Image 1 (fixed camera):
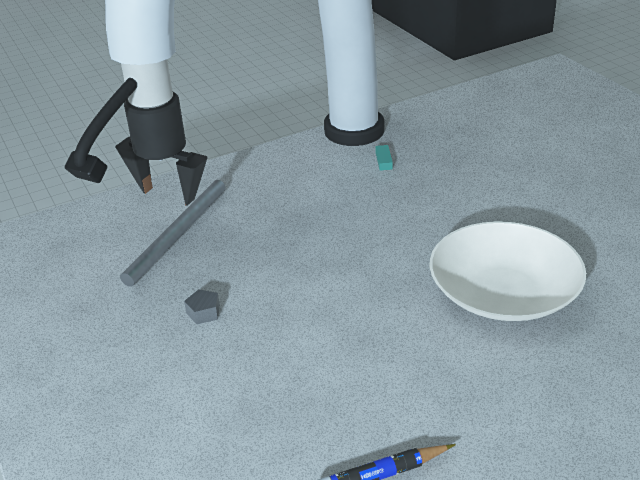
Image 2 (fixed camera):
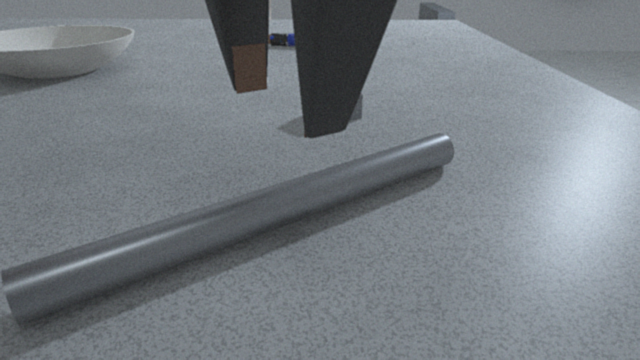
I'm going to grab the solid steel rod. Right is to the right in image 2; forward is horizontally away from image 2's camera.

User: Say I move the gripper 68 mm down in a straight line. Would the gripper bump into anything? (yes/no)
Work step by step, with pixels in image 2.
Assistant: Path of the gripper's tip: [282, 109] to [288, 246]
Height above the table: 56 mm to -11 mm
After 58 mm, a finger hits the table at [337, 257].
Answer: yes
